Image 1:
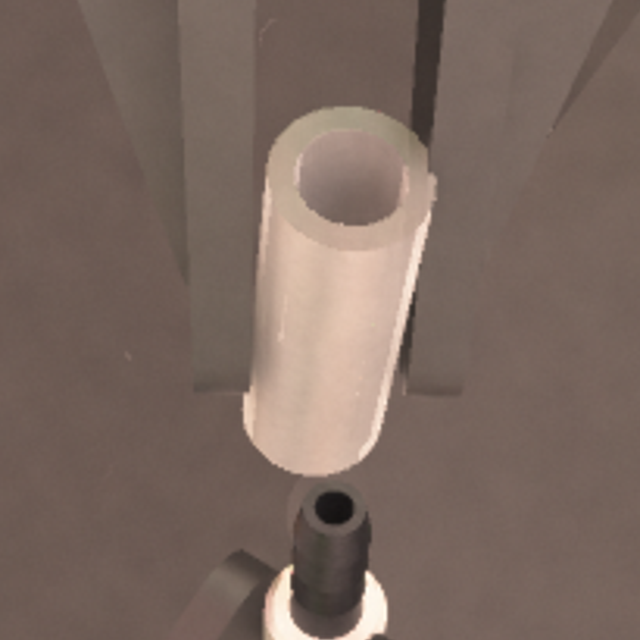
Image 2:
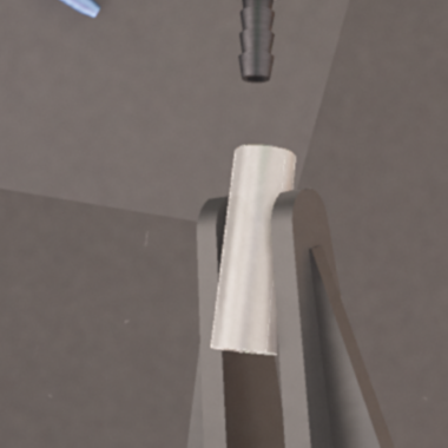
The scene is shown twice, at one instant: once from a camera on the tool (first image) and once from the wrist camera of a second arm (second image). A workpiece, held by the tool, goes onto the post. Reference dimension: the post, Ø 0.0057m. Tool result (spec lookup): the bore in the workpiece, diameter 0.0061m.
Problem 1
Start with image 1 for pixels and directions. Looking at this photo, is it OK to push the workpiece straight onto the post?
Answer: Not yet. Swing the workpiece's rear end 3° left and 5° to the far side, pivoting on its leading end. Shift the workpiece 2.0 mm right. Then push it straight on.

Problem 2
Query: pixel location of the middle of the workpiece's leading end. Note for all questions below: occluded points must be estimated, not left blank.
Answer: (312, 414)

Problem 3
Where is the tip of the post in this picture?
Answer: (334, 507)

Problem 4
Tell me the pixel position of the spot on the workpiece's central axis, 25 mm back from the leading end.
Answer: (347, 204)

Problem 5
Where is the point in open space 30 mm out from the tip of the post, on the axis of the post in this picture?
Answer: (356, 247)

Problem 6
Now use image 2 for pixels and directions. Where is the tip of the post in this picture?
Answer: (255, 78)

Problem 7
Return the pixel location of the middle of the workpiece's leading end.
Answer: (265, 152)

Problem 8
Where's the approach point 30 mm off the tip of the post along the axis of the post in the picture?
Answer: (251, 279)

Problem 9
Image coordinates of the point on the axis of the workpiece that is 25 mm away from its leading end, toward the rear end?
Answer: (246, 330)

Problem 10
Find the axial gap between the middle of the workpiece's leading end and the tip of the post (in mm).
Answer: 11.8 mm

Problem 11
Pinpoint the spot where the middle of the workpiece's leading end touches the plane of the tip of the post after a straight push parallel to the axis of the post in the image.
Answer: (266, 77)

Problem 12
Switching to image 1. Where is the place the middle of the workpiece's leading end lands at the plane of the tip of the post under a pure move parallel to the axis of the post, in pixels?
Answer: (306, 505)

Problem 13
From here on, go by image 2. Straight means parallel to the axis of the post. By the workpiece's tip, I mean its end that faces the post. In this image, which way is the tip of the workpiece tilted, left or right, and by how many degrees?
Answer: Right, 5 degrees

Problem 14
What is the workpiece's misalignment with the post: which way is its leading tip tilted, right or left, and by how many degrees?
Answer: Right, 5 degrees
